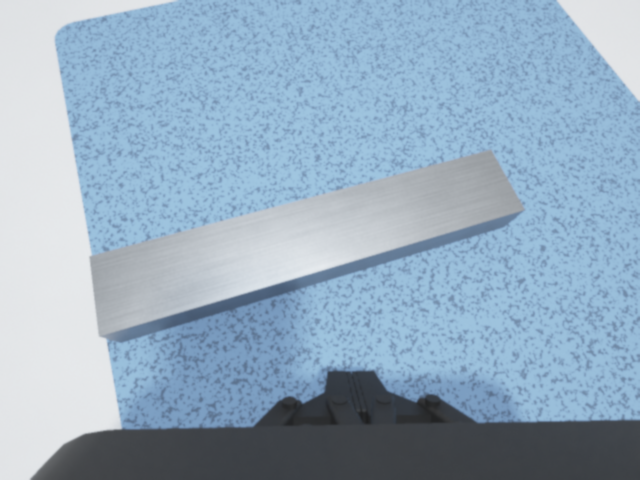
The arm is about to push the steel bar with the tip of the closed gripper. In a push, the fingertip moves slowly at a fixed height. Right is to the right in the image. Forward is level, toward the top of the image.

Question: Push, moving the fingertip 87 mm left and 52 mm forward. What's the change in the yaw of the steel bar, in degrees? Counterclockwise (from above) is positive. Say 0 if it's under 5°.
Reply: -20

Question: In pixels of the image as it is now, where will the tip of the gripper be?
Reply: (134, 245)

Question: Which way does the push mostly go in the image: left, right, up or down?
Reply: left
